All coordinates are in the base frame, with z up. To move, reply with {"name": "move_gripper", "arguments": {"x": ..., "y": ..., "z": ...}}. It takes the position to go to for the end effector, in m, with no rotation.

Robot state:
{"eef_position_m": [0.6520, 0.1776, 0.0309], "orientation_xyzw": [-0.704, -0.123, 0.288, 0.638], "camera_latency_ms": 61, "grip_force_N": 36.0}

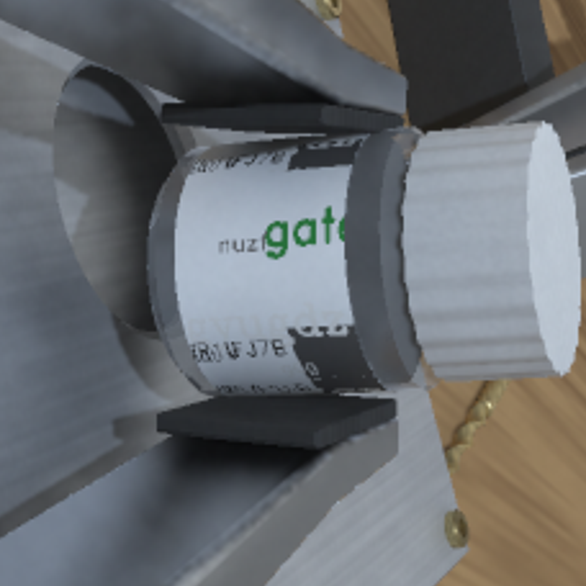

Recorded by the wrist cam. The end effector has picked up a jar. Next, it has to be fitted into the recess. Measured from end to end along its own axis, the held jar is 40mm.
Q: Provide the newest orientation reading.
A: [-0.704, -0.123, 0.288, 0.638]
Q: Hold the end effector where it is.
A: {"name": "move_gripper", "arguments": {"x": 0.6520, "y": 0.1776, "z": 0.0309}}
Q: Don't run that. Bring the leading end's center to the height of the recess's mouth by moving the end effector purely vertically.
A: {"name": "move_gripper", "arguments": {"x": 0.6520, "y": 0.1776, "z": 0.0236}}
